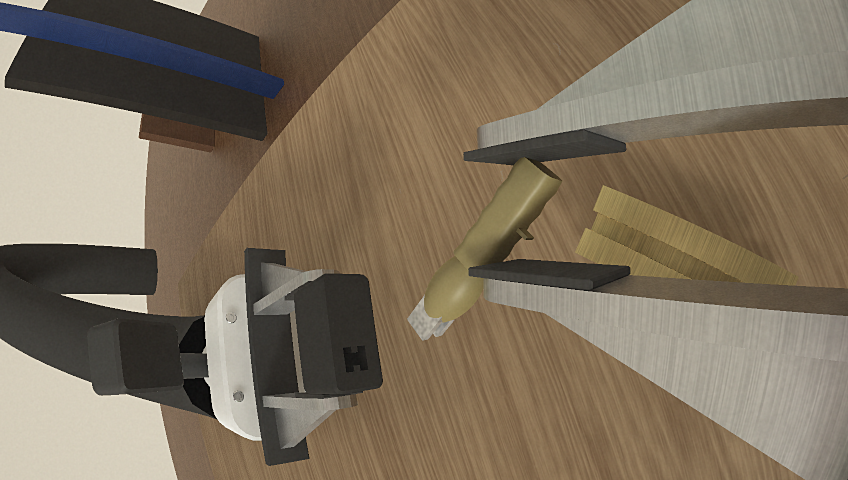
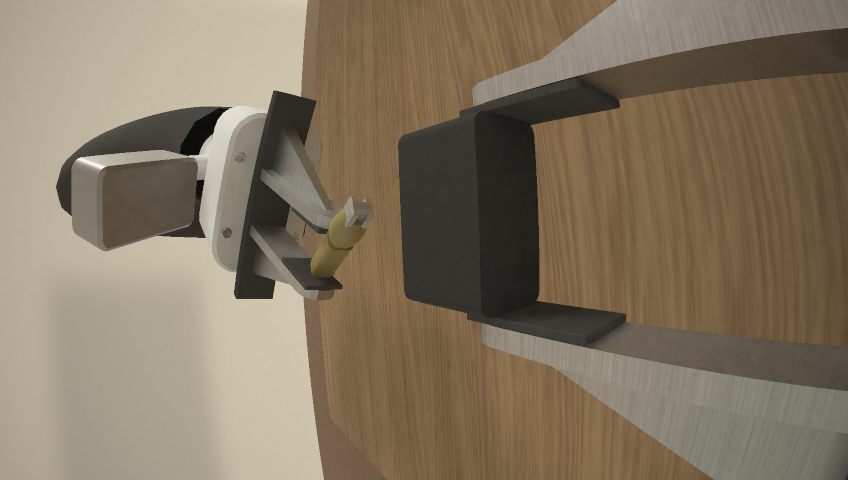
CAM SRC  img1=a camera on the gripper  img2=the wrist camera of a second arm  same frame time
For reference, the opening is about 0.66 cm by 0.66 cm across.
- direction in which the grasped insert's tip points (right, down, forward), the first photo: [-0.49, 0.75, 0.44]
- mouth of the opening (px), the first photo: (355,358)
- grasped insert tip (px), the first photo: (424,328)
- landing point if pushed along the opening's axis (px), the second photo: (431,198)
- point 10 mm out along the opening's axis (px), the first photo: (375,355)

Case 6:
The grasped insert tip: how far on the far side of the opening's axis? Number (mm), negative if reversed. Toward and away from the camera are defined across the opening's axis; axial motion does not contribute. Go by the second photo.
0.6

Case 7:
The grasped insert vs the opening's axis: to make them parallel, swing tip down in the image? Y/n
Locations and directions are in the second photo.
yes

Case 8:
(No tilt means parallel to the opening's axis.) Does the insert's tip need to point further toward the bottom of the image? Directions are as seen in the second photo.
Yes

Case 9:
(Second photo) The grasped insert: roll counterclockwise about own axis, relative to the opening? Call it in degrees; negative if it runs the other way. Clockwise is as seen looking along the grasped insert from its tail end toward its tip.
7.9
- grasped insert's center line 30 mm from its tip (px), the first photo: (510,213)

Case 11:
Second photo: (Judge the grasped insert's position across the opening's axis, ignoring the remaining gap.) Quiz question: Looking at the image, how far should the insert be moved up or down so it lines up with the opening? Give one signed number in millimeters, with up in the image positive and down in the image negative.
+3.8 mm

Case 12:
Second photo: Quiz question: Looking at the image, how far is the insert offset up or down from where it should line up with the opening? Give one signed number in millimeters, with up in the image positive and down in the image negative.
-3.8 mm
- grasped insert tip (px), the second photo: (362,205)
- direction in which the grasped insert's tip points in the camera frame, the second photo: [0.47, -0.48, -0.74]
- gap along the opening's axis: 28.2 mm
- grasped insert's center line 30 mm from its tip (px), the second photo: (329,256)
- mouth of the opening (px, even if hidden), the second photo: (427,180)
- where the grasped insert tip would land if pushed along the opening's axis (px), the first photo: (356,344)
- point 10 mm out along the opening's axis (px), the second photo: (398,184)

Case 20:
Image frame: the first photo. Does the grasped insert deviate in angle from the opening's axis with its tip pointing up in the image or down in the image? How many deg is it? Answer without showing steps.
down, 29.5 degrees

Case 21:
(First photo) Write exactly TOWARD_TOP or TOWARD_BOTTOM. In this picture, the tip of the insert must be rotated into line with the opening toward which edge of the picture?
TOWARD_TOP
